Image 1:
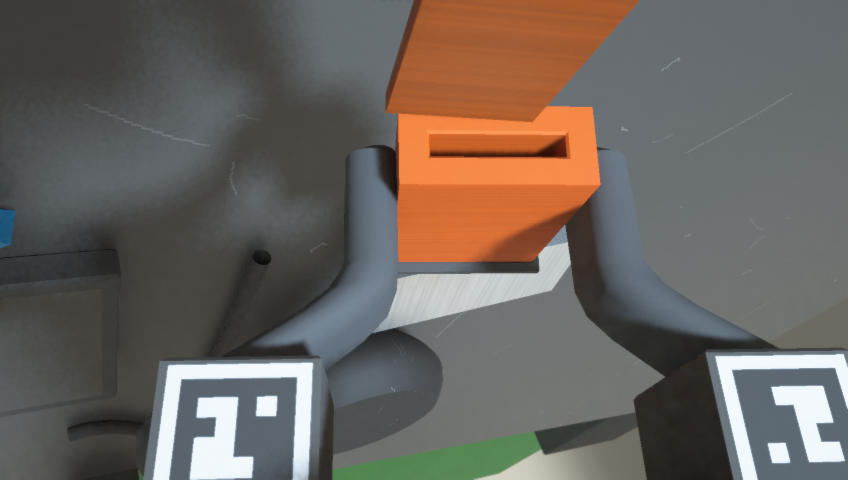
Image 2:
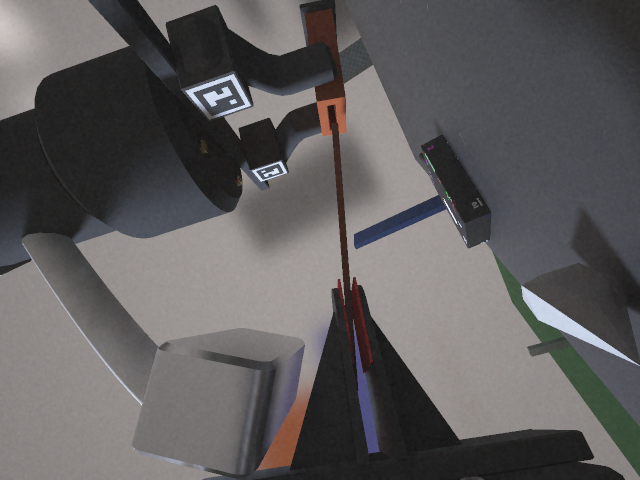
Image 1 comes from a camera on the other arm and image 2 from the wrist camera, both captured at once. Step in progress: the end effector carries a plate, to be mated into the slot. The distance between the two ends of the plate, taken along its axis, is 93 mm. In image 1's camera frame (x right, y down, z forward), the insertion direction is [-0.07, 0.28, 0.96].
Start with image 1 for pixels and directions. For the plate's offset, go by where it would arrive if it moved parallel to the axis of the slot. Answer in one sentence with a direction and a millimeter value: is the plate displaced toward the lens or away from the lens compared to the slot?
It is displaced 2.1 mm toward the lens.
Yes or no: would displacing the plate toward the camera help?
No
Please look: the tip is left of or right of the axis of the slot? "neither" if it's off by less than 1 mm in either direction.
Left
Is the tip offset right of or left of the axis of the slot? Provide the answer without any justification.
Left
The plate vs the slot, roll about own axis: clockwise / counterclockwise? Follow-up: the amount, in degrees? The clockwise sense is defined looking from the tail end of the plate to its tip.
0.3 deg clockwise
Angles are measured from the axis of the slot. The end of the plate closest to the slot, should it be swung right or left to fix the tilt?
It should be swung right.
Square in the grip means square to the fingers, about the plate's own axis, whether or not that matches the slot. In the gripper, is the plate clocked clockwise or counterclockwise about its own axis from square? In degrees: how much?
6.5 deg counterclockwise
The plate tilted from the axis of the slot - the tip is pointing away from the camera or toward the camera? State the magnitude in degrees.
1.4 deg away
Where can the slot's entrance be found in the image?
[498, 144]
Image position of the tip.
[459, 108]
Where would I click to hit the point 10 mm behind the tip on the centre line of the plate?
[483, 67]
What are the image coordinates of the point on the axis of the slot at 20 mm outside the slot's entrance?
[534, 59]
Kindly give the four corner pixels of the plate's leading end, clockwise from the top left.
[385, 93], [531, 103], [531, 123], [385, 113]
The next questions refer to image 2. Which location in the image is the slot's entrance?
[332, 118]
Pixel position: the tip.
[335, 132]
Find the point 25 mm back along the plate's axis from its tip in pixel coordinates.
[340, 197]
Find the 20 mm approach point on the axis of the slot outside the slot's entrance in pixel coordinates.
[339, 164]
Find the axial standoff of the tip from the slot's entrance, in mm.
9.6
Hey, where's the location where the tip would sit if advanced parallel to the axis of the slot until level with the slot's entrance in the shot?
[332, 109]
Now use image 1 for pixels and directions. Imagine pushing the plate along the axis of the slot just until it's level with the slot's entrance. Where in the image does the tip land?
[450, 144]
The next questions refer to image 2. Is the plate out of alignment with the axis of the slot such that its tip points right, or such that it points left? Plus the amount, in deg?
3.9 deg right
